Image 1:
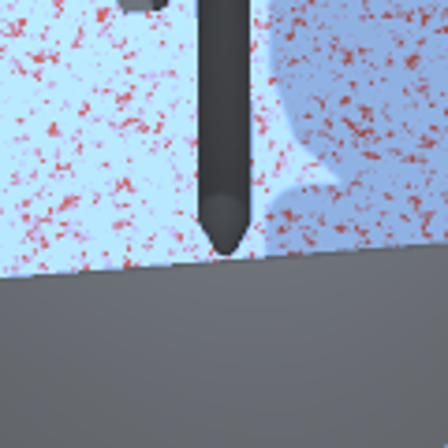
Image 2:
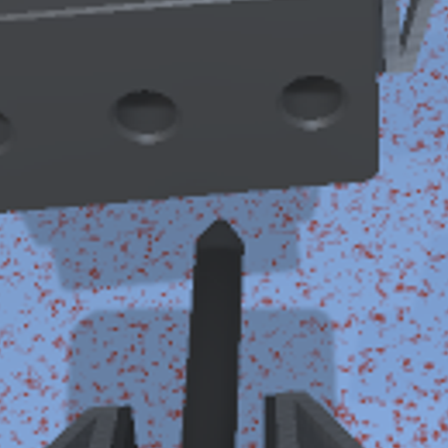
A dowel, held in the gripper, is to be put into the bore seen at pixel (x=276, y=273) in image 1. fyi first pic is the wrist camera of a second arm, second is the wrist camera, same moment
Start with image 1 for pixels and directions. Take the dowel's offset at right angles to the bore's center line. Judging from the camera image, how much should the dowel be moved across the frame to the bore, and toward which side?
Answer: 6 mm toward the right

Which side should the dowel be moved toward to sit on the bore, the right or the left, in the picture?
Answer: right

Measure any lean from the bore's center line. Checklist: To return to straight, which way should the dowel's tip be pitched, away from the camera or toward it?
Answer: The tip should be pitched 2° toward the camera.

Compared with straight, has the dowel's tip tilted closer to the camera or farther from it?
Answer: Farther from the camera.

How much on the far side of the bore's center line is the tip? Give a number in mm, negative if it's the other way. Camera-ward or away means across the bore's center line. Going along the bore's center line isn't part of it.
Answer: 20

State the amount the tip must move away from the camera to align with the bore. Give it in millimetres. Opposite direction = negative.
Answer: -20

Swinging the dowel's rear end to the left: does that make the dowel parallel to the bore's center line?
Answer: Yes

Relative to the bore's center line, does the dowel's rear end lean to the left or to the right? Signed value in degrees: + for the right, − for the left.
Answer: 3
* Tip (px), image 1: (226, 254)
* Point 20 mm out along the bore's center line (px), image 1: (266, 113)
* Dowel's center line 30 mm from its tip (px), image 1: (223, 40)
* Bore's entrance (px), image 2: (145, 117)
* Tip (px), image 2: (221, 223)
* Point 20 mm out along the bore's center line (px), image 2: (141, 224)
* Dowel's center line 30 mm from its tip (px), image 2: (211, 388)
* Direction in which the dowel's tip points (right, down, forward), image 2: [0.00, -0.76, 0.65]
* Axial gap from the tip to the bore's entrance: 5 mm
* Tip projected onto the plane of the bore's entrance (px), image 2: (220, 198)
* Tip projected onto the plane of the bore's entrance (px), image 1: (228, 291)

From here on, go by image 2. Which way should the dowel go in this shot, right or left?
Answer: It should go left.

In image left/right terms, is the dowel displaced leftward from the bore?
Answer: No
